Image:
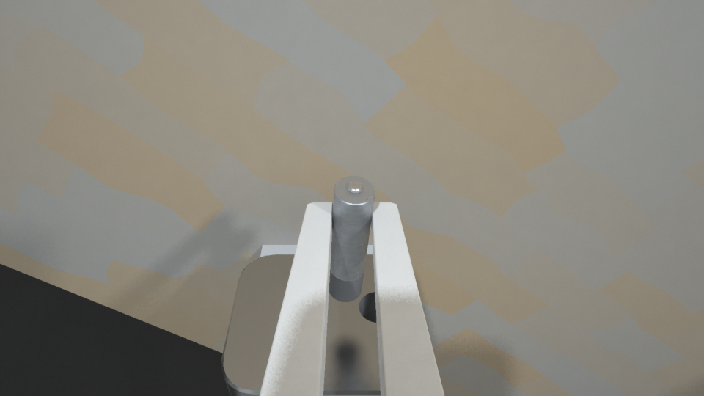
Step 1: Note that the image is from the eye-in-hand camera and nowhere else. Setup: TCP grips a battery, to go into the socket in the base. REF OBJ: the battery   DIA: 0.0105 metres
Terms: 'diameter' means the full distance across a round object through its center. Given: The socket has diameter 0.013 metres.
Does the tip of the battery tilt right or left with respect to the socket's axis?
left
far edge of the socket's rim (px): (377,291)
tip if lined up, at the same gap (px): (379,273)
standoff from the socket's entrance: 18 mm
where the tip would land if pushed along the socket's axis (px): (345,321)
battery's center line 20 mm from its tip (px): (348,248)
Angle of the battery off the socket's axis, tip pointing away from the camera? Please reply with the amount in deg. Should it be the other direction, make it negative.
4
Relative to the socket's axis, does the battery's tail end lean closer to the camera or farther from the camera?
closer
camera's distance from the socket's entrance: 17.7 cm
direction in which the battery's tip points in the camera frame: [-0.07, 0.70, 0.71]
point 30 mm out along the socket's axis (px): (380,248)
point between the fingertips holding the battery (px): (352,208)
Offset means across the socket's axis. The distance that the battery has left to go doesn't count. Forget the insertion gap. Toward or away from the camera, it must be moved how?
Away from the camera
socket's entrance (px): (377,306)
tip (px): (345,288)
